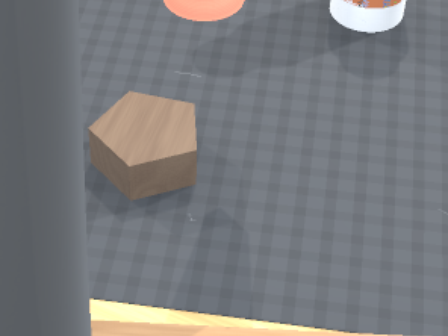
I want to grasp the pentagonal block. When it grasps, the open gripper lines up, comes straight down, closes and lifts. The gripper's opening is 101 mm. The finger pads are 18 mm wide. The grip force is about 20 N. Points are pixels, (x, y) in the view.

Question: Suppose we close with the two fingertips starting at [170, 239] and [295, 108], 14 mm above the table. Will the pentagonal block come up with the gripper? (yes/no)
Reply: no
